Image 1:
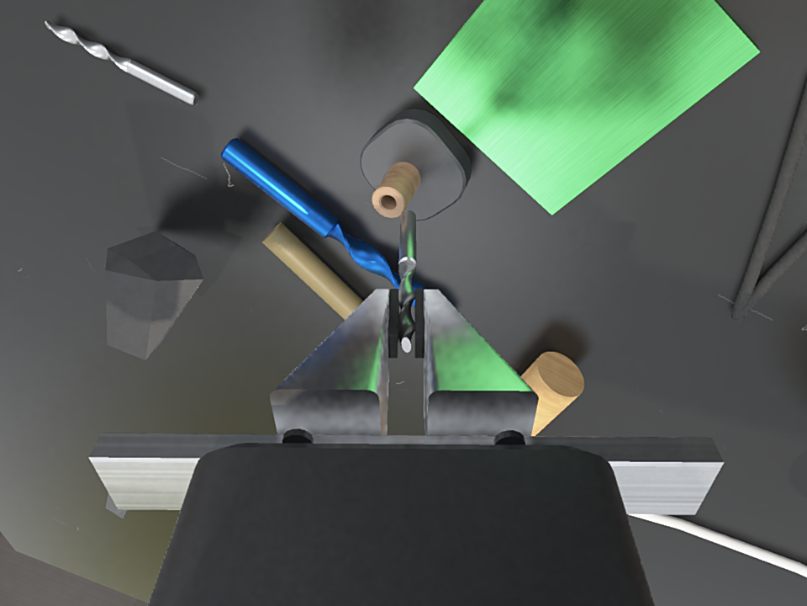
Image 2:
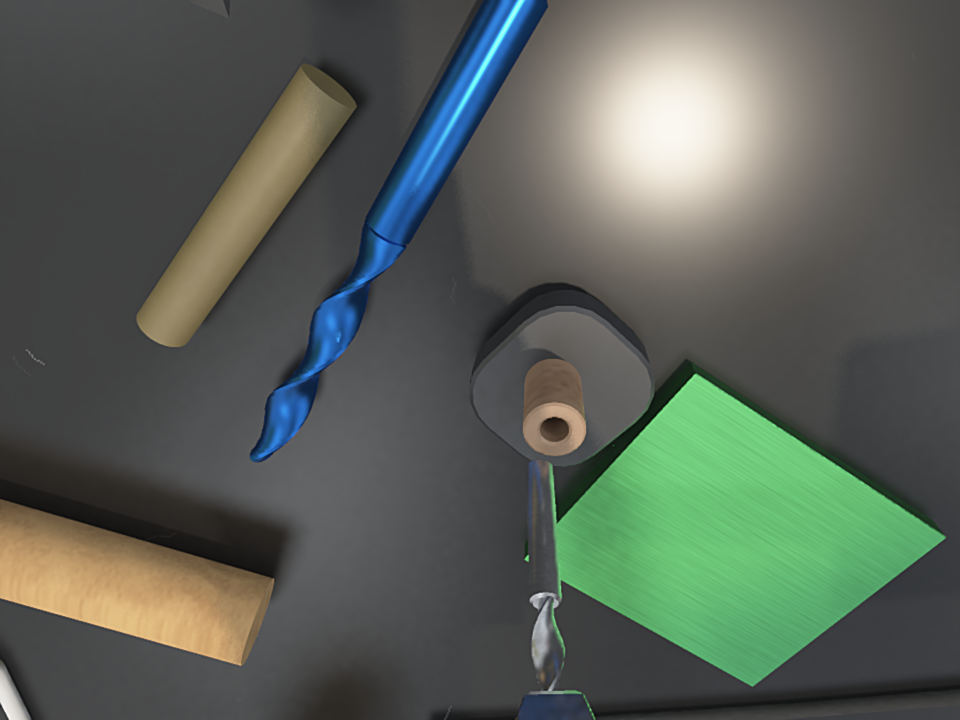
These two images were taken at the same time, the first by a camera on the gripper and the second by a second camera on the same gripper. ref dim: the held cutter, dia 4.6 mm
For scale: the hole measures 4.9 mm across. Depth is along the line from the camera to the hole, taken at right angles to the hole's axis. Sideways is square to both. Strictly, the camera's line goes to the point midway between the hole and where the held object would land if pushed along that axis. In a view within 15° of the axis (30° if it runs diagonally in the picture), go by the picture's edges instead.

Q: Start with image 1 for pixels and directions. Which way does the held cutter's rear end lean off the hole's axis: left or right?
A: right

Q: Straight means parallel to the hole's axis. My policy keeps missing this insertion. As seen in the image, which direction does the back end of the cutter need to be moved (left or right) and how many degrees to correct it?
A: Left, 14 degrees

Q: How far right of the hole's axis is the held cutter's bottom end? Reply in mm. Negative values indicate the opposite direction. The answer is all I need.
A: 7.0

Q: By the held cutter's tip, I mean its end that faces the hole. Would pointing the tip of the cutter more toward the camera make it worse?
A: No

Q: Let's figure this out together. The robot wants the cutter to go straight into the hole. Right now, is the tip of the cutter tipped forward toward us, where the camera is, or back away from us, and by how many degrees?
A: Back away from us, 9 degrees.
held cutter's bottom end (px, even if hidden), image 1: (408, 216)
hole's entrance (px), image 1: (388, 203)
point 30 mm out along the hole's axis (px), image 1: (350, 261)
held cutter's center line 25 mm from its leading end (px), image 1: (407, 265)
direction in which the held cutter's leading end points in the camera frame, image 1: [0.01, -0.63, 0.78]
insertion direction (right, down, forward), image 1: [0.30, -0.62, 0.72]
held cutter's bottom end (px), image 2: (538, 466)
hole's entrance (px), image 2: (554, 431)
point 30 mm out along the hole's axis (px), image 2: (558, 558)
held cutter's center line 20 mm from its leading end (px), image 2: (544, 573)
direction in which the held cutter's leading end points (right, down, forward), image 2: [0.02, -0.68, 0.73]
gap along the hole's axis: 0.7 mm
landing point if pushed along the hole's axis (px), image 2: (538, 463)
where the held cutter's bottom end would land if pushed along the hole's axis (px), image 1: (409, 215)
